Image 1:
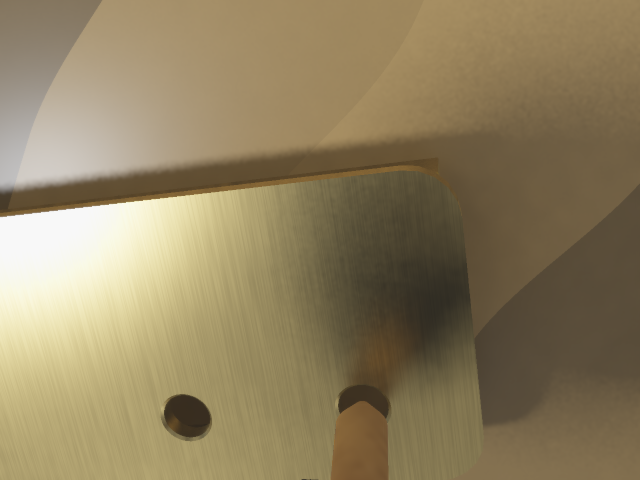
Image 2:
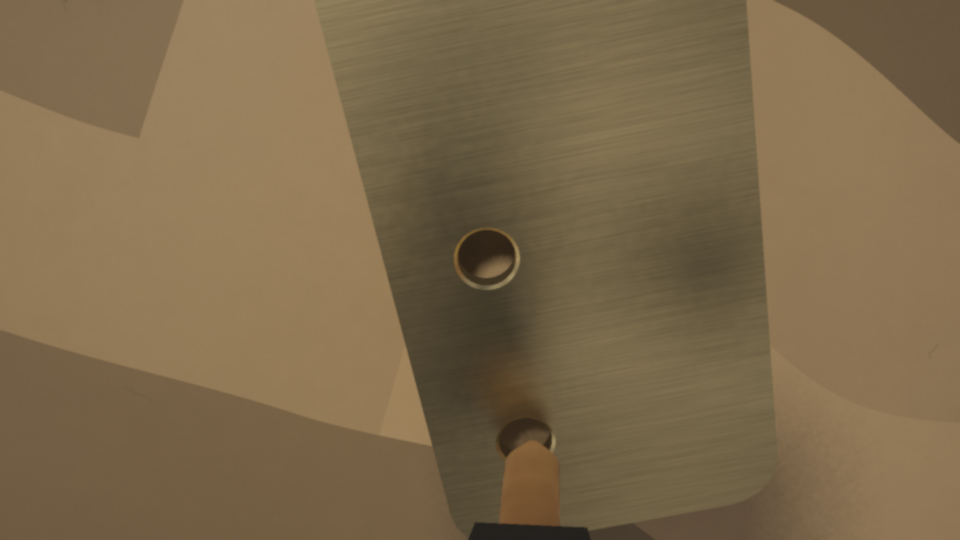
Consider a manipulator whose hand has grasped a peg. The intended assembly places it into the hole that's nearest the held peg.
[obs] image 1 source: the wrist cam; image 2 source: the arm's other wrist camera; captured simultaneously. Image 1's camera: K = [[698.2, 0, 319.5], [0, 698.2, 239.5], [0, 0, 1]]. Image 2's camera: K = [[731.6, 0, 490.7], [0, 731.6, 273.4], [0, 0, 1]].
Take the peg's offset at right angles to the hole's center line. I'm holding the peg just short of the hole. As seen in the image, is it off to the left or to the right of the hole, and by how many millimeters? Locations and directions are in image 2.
To the right, 1.3 mm
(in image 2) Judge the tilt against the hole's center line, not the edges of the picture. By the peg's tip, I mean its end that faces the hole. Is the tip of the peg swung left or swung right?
It's swung right.
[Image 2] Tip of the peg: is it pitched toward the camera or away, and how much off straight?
Toward, 4°
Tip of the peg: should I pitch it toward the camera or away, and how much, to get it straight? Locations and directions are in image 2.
Away, 4°
